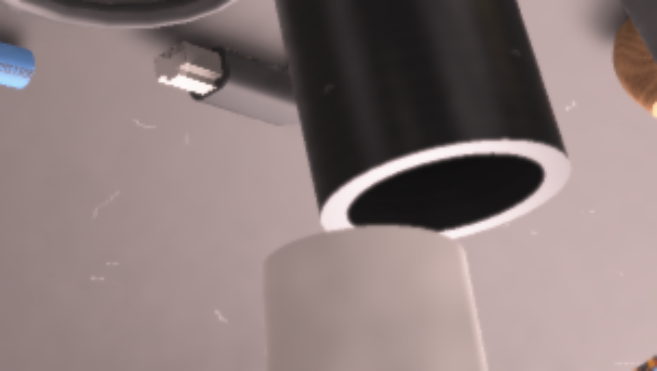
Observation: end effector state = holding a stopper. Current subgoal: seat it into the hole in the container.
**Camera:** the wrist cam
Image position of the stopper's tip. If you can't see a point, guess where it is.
(362, 263)

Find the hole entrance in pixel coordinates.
(445, 196)

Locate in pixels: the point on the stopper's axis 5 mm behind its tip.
(369, 323)

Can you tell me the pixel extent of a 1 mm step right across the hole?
10.7

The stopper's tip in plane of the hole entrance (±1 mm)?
no

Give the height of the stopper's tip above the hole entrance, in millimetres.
7.7 mm

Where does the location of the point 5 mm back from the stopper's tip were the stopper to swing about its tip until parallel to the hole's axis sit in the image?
(376, 322)

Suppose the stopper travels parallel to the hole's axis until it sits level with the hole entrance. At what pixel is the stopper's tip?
(343, 177)

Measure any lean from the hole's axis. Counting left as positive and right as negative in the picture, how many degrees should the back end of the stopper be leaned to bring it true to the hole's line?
-6.1°

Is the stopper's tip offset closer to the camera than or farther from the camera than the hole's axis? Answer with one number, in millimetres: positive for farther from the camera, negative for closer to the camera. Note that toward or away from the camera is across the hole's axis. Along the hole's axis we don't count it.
-10.2
